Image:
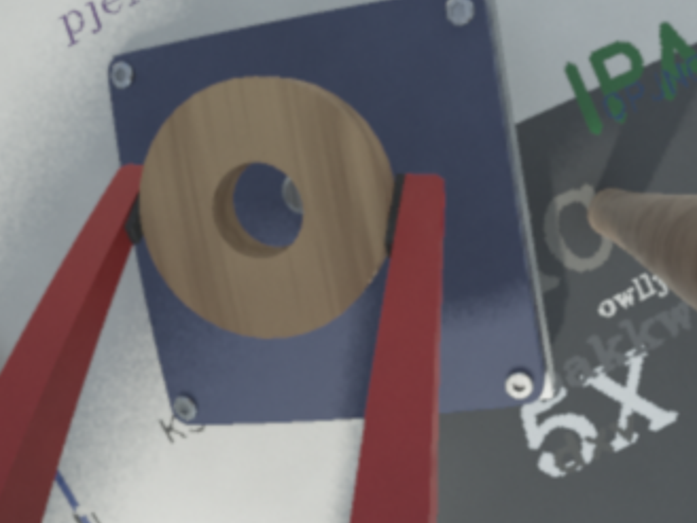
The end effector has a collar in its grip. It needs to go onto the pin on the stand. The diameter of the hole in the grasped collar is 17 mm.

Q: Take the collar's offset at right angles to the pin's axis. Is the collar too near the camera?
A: No
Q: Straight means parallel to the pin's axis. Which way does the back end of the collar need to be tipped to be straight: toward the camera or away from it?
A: The back end needs to be tipped away from the camera.
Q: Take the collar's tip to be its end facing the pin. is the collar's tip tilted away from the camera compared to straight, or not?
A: yes
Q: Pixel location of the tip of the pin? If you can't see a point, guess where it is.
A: (300, 192)
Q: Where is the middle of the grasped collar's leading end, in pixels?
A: (275, 202)
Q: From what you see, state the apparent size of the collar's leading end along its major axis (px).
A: 246
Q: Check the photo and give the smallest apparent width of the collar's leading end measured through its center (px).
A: 228
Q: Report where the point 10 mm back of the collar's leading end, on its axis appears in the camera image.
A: (258, 209)
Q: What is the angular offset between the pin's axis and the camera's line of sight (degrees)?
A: 22
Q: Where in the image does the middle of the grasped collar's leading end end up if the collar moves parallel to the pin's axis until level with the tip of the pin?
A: (294, 195)
